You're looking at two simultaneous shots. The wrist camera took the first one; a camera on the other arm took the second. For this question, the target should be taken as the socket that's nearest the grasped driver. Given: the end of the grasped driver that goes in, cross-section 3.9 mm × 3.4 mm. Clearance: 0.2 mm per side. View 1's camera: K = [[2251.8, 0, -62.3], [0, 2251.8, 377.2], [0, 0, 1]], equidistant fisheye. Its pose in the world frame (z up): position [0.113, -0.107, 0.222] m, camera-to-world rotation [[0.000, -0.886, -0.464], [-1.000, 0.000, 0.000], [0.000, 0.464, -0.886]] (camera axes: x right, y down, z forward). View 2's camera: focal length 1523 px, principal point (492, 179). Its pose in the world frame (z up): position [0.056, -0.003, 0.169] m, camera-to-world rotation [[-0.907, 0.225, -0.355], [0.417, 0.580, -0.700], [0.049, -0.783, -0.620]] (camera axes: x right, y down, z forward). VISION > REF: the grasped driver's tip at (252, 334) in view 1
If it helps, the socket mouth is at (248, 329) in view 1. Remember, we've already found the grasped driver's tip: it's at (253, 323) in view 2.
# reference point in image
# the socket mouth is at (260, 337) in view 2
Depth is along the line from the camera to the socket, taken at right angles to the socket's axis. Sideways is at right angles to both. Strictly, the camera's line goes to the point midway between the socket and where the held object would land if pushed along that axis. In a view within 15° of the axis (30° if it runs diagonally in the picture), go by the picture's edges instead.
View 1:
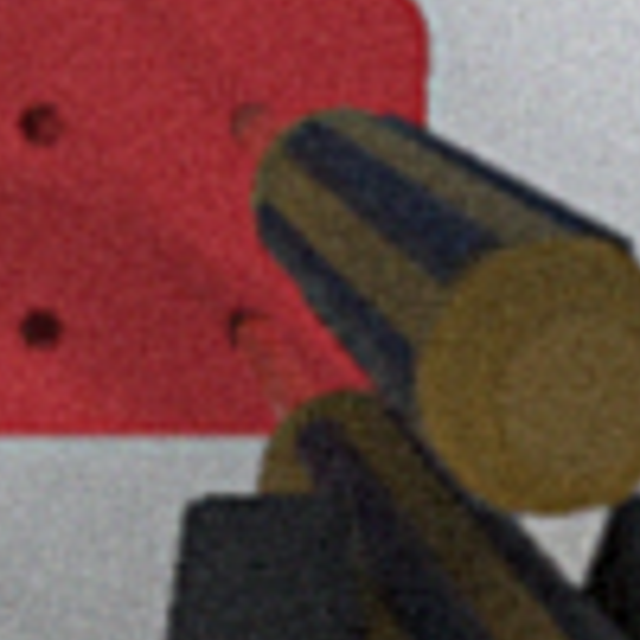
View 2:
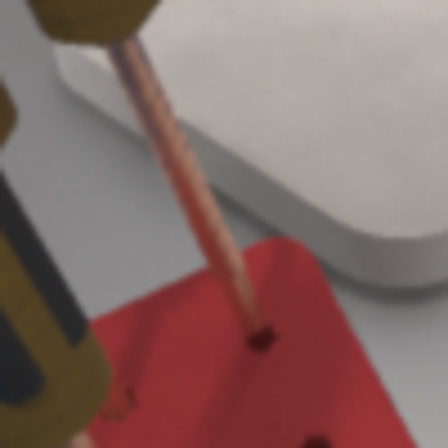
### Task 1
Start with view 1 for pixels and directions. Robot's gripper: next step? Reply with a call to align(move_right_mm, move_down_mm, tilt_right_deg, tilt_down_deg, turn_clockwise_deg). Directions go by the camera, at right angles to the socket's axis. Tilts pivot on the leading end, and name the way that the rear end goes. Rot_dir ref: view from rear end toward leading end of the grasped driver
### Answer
align(0.0, 0.1, 0, 0, 0)
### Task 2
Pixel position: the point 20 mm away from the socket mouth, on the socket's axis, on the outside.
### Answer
(280, 376)
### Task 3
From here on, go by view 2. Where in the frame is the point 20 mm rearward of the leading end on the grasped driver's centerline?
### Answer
(201, 212)
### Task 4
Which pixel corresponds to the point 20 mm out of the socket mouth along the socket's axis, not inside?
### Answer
(209, 228)
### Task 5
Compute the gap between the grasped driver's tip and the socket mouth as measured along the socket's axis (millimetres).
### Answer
2.8 mm
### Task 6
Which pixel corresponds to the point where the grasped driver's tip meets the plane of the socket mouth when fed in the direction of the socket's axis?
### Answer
(260, 338)
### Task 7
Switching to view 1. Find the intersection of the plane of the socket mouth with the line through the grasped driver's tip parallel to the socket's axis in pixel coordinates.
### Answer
(248, 328)
